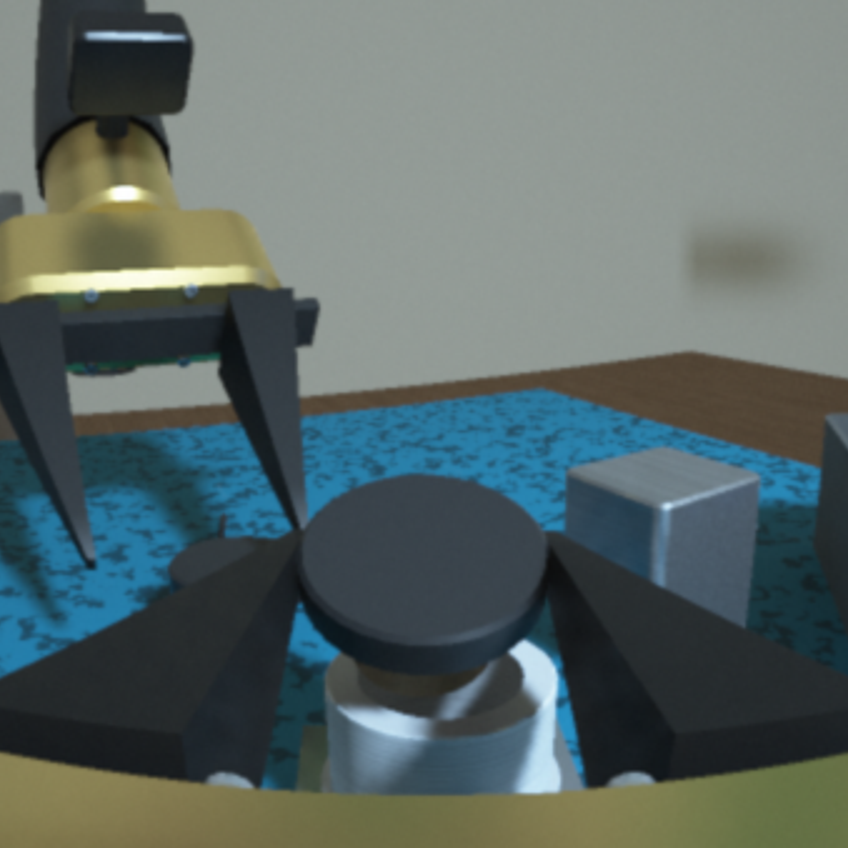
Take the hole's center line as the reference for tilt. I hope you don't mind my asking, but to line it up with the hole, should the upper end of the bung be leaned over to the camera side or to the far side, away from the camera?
Far side
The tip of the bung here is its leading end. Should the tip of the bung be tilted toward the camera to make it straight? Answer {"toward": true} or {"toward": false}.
{"toward": true}
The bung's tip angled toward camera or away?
away
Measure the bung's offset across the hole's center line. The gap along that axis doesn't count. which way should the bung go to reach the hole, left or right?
right
